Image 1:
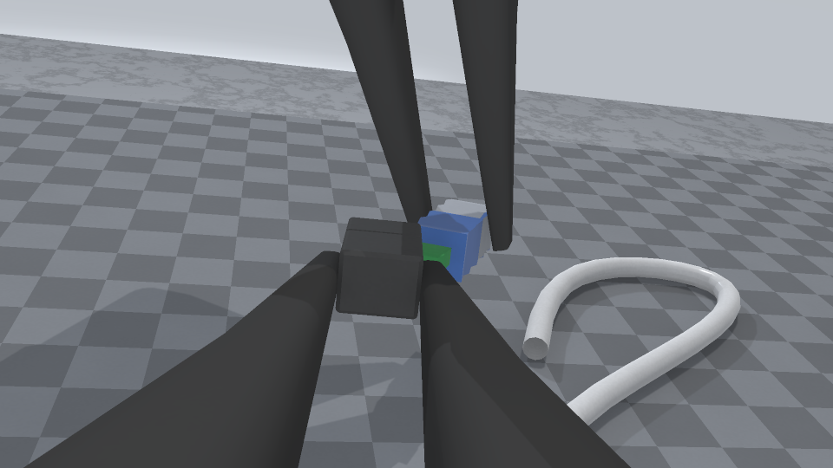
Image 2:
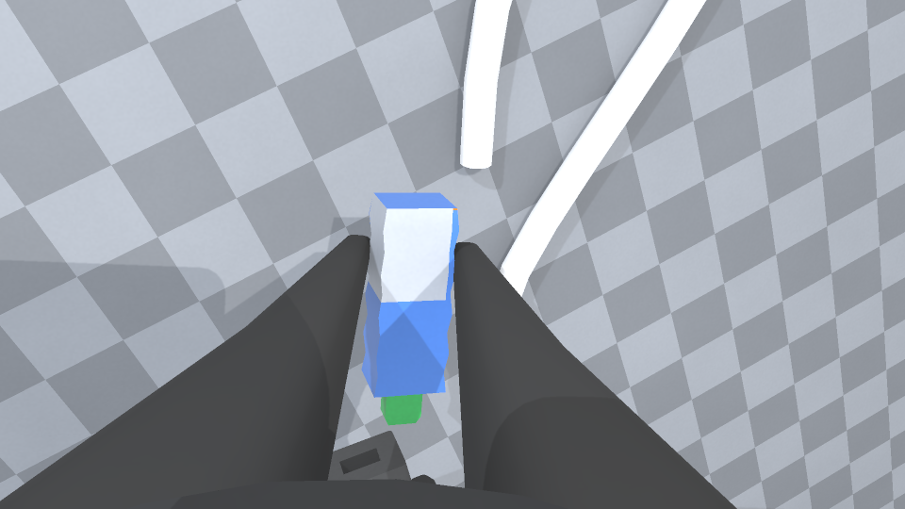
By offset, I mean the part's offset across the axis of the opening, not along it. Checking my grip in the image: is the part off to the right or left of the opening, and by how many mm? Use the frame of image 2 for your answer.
Right, 9 mm

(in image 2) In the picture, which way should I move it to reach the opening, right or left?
left

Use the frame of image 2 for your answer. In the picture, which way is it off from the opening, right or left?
right

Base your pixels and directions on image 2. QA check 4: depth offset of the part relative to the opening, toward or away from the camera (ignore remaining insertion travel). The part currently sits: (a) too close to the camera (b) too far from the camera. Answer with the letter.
b

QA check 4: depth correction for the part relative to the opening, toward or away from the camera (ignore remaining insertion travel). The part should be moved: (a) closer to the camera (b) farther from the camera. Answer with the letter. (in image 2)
a

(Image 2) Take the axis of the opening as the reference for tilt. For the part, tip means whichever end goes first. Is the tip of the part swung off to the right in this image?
No.

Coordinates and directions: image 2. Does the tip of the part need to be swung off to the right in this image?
Yes.

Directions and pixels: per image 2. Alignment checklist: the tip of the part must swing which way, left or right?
right

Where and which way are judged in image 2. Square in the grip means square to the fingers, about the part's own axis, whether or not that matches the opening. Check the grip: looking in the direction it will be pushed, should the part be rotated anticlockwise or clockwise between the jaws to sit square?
It should be rotated clockwise between the jaws.
